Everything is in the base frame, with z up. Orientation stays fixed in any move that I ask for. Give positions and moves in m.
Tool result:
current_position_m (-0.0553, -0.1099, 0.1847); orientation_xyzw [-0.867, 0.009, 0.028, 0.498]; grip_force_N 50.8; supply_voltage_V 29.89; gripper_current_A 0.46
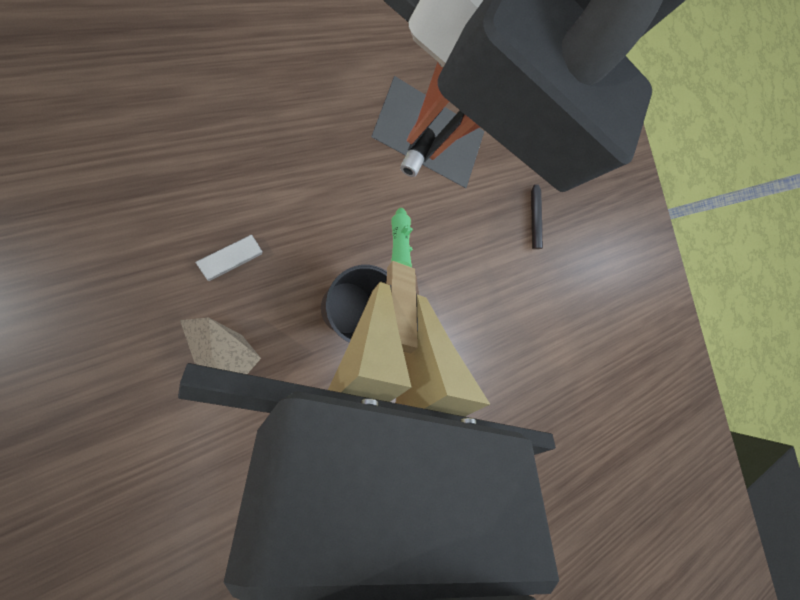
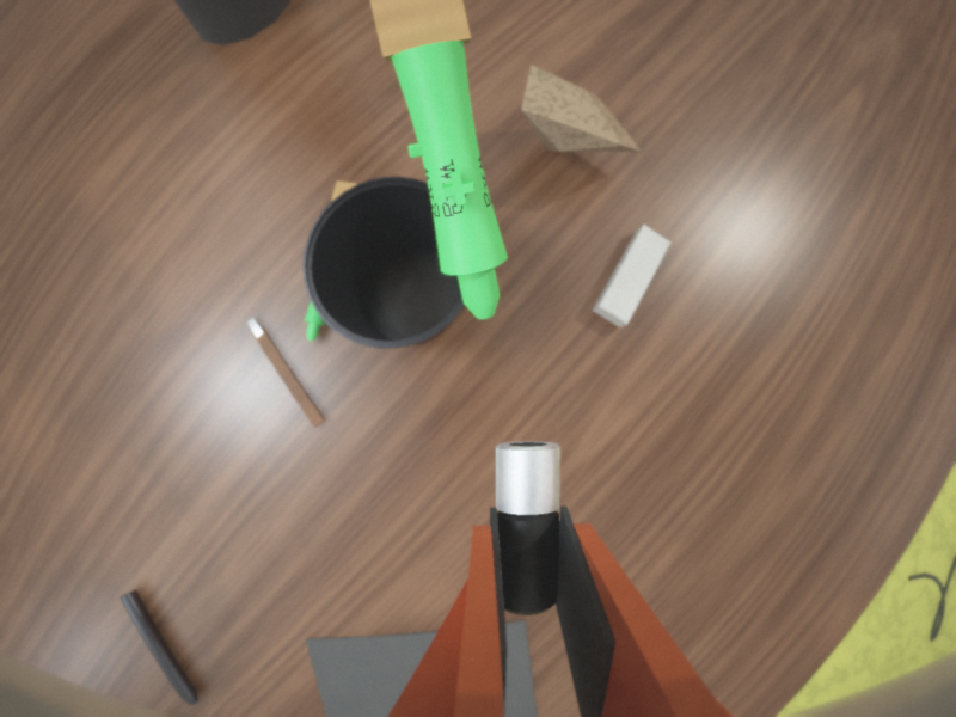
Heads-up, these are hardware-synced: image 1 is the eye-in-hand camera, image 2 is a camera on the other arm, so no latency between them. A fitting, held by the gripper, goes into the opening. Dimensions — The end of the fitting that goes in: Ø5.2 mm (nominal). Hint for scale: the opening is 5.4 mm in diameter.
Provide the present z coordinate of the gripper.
0.1847
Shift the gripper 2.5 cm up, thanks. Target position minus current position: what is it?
(0.0000, 0.0000, 0.0250)
